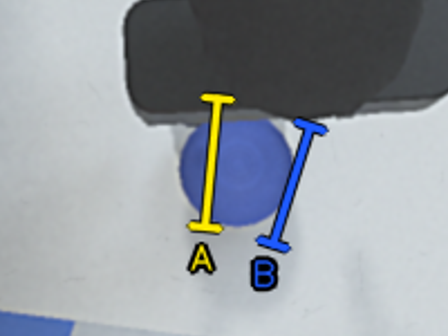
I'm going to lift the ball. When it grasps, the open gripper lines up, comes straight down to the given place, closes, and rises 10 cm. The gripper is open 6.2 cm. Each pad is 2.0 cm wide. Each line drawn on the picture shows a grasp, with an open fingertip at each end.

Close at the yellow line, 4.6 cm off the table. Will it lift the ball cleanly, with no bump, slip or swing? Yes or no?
No
